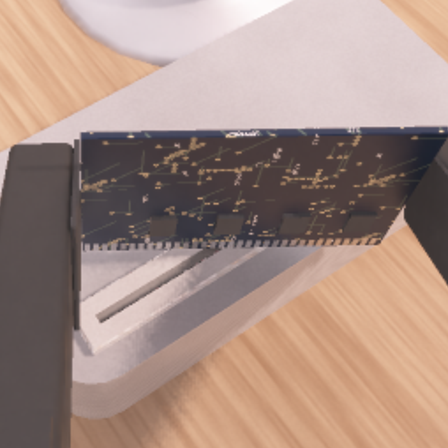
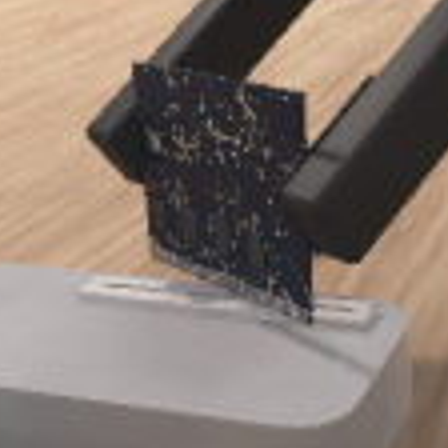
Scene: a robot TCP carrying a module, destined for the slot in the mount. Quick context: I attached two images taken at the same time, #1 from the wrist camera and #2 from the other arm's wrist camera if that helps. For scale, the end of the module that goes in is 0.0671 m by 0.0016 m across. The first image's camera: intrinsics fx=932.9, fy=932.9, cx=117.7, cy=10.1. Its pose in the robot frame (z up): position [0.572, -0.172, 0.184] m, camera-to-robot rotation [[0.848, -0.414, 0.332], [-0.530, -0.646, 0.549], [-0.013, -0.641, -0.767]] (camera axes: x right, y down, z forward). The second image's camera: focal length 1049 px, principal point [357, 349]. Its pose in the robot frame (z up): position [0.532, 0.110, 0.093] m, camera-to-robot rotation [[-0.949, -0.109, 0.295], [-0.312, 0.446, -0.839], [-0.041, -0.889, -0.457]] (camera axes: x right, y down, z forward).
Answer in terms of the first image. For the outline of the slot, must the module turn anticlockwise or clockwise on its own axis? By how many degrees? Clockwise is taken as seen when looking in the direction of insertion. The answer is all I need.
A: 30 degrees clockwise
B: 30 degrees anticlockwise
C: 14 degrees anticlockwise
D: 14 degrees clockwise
B
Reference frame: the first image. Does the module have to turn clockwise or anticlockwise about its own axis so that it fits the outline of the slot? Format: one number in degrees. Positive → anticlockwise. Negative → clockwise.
+30
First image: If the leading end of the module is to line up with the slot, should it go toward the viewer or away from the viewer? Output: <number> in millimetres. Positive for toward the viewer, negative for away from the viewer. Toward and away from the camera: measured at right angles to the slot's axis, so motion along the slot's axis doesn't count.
-1
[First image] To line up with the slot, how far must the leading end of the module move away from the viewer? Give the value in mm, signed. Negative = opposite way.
+1
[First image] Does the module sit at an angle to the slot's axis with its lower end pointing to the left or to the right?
Left
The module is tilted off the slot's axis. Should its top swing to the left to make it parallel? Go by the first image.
Yes
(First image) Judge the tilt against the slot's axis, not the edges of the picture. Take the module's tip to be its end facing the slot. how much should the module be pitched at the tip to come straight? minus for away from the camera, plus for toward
+3°
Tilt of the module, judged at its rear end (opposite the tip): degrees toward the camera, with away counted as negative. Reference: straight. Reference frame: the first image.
3°
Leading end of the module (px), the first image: [231, 244]
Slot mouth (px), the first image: [225, 241]
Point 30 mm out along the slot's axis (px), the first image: [236, 174]
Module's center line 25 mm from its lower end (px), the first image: [246, 196]
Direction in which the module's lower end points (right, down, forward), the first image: [-0.03, 0.59, 0.80]
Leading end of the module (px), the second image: [225, 288]
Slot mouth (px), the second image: [223, 296]
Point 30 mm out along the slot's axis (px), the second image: [210, 179]
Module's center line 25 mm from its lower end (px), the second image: [218, 189]
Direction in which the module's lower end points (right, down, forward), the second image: [0.02, 0.92, 0.40]
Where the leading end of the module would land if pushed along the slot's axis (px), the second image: [226, 293]
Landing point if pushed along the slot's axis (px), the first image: [230, 247]
